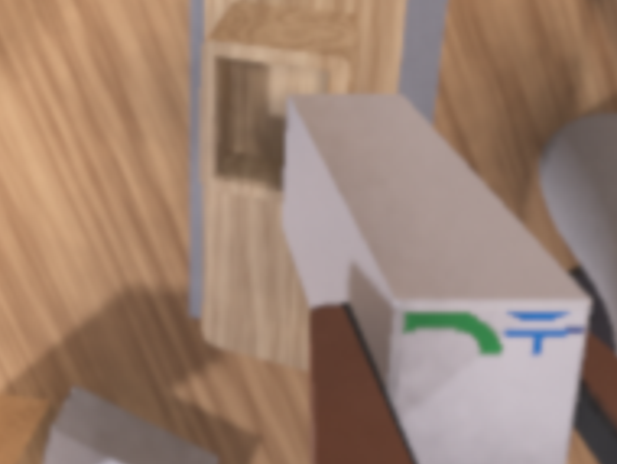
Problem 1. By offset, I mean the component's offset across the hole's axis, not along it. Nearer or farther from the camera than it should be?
nearer
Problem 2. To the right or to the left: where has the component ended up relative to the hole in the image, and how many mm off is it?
To the right, 12 mm
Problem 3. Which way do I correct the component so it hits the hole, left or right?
left
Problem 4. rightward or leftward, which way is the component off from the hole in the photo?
rightward
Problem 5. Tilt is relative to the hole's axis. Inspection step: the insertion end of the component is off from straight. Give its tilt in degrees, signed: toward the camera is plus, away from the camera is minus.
-11°
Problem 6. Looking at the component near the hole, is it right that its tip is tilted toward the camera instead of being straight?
No
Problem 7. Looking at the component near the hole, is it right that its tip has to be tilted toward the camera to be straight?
Yes
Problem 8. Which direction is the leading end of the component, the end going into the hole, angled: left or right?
left
